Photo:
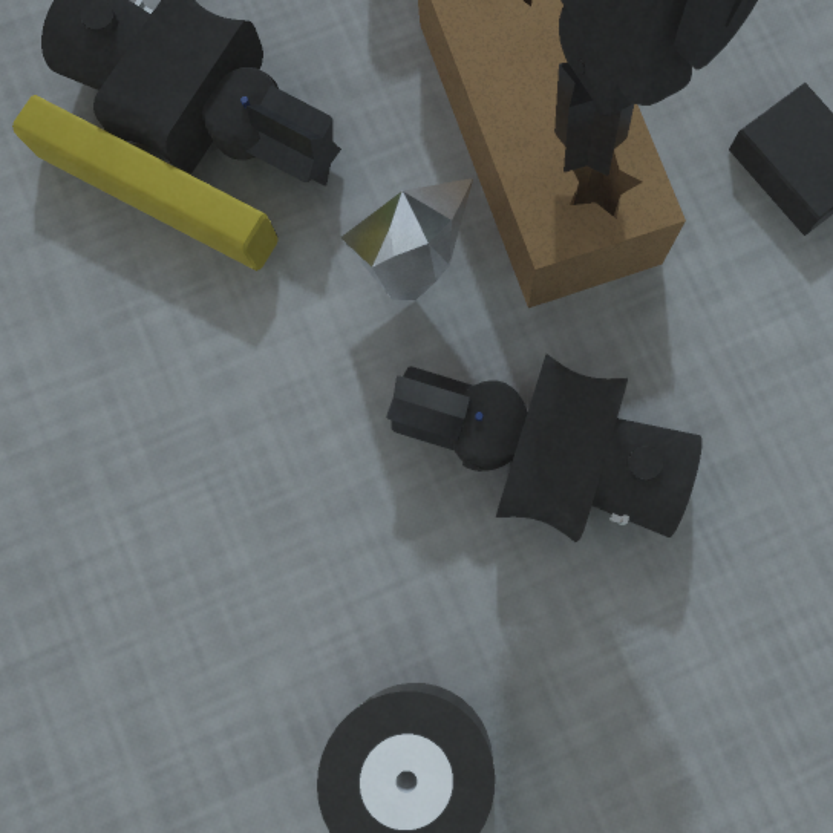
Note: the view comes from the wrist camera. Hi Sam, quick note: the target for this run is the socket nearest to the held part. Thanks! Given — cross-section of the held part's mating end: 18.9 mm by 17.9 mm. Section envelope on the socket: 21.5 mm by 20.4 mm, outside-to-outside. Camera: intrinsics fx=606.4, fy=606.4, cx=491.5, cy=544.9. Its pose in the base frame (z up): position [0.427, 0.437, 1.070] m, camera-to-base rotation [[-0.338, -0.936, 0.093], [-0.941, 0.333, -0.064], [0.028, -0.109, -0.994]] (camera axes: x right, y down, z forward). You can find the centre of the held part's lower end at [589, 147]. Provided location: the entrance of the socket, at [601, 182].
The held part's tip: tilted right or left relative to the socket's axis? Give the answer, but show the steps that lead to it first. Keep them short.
Tip at [589, 147]
30 mm back along its center line: [604, 35]
If it were straight, that would be at [615, 39]
The difference has a component of 11.9 px left
At about 4.74 px/mm, that's 11.9 / 4.74 = 2.5 mm
Its top leans asin(2.5 / 30) = 5° that way, so its tip points right
Answer: Right
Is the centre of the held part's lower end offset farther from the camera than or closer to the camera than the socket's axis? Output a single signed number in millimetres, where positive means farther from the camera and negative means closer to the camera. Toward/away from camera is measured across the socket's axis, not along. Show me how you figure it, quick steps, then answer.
Tip at [589, 147], socket at [601, 182]
Gap along the axis ≈ 7.1 mm
Pushed straight in, it lands at [584, 167]
Its miss has a component of 9.4 px farther from the camera
Scale that way ≈ 3.4 px/mm
Offset = 9.4 / 3.4 = 2.8 mm
Answer: 2.8
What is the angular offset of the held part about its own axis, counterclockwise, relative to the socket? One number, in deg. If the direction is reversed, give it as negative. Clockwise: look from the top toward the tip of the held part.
9
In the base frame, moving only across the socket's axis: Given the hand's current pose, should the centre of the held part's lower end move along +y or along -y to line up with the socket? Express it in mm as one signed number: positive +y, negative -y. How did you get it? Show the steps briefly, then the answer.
Move right ≈ 5.6 mm, along [-0.57, -0.82, 0.00]
Move farther from the camera ≈ -2.8 mm, along [0.82, -0.57, 0.00]
y: 5.6 × -0.82 + -2.8 × -0.57 = -3.0 mm
Answer: -3.0
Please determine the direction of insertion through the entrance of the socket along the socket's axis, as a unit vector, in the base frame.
[0.00, 0.00, -1.00]
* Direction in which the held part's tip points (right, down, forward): [0.05, 0.14, 0.99]
